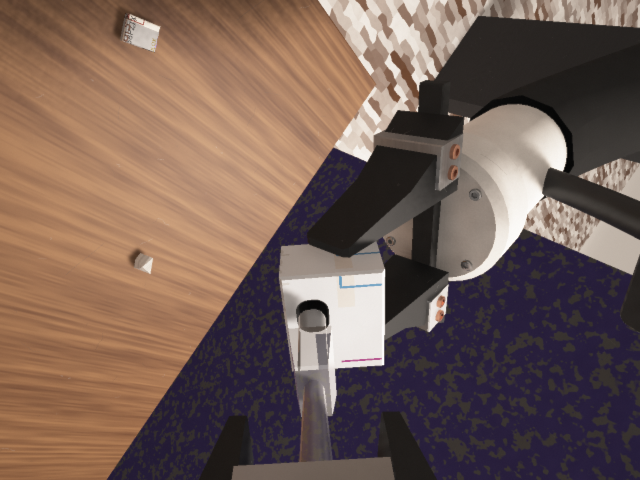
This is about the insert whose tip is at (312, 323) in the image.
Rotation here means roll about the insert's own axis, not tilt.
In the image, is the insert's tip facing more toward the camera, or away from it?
away
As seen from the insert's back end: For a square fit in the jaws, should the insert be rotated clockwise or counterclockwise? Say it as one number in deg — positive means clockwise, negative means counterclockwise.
3
